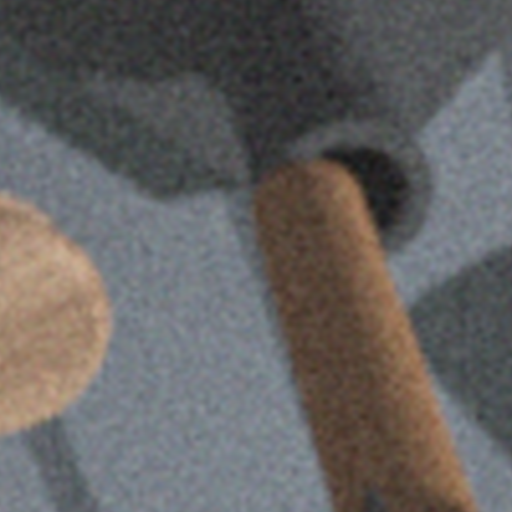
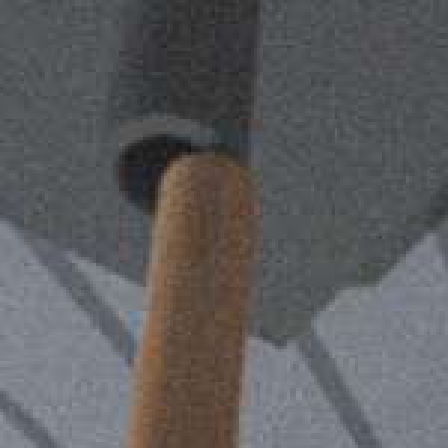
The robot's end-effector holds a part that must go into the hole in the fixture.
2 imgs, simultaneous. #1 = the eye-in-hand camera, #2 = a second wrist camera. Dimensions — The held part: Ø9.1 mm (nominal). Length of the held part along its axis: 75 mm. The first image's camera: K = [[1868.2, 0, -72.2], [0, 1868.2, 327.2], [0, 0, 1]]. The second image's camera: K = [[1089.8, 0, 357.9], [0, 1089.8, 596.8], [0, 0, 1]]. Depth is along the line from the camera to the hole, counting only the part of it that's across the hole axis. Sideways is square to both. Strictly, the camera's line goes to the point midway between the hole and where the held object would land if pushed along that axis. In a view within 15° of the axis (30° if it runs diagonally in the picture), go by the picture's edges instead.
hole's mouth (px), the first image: [348, 198]
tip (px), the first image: [304, 208]
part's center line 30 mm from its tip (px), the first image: [376, 427]
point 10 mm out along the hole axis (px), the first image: [371, 256]
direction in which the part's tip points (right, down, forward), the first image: [0.00, -0.57, 0.82]
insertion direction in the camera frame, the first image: [0.00, -0.53, 0.85]
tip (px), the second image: [210, 194]
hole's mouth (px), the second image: [170, 179]
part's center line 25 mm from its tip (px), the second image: [186, 393]
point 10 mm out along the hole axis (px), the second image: [161, 256]
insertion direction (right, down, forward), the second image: [0.01, -0.89, 0.46]
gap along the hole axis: 1.7 mm
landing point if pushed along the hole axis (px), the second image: [211, 181]
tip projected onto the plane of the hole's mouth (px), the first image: [301, 198]
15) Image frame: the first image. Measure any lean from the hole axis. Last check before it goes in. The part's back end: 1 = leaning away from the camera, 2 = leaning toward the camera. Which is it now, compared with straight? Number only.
1
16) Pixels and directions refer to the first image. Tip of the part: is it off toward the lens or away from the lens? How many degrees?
Toward the lens, 2.9°
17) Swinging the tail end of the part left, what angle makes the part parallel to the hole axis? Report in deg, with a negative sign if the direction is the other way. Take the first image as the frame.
-1.1
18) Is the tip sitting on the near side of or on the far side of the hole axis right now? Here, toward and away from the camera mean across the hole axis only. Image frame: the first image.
near side
